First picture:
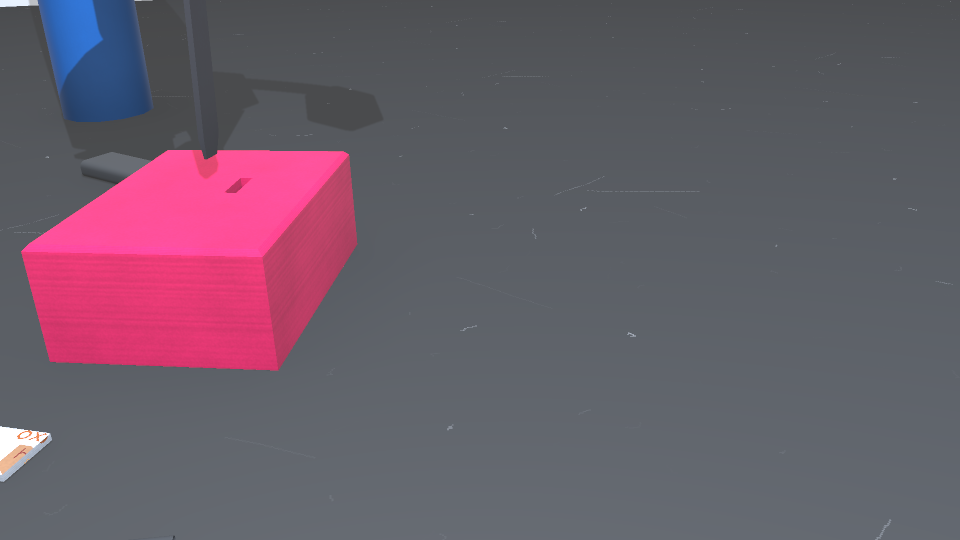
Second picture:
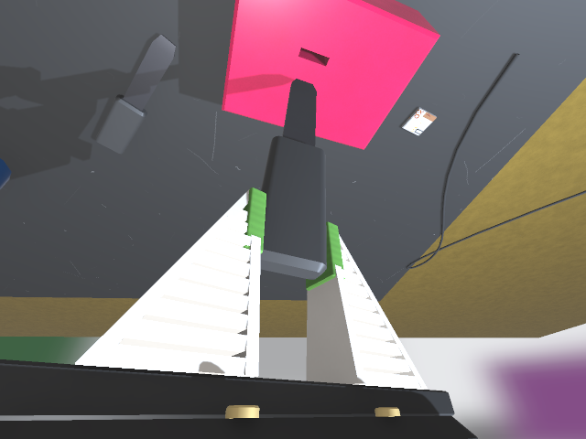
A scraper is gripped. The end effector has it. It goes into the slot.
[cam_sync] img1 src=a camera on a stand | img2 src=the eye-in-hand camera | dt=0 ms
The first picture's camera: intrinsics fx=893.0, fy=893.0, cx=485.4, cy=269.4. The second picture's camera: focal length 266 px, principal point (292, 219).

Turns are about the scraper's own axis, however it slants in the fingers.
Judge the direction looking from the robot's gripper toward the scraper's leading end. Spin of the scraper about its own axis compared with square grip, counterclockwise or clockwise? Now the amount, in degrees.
18.7° counterclockwise

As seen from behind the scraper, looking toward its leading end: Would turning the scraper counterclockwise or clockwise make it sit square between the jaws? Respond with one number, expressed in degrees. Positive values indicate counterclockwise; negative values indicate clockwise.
-18.7

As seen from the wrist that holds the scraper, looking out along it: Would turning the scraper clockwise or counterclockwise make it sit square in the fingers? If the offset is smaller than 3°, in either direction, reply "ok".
clockwise
